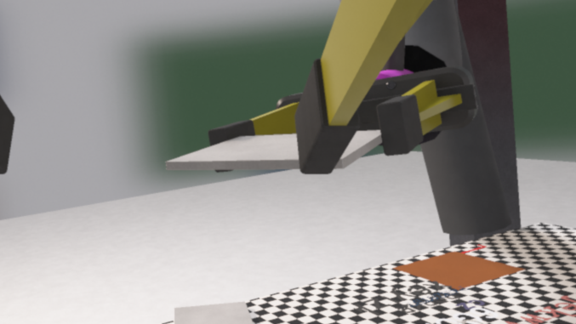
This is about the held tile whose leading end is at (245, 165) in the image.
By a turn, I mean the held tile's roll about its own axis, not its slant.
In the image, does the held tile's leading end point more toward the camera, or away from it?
Toward
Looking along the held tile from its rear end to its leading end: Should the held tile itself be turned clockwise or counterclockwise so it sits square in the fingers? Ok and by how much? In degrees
Clockwise, 5°
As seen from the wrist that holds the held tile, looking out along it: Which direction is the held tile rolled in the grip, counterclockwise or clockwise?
Counterclockwise
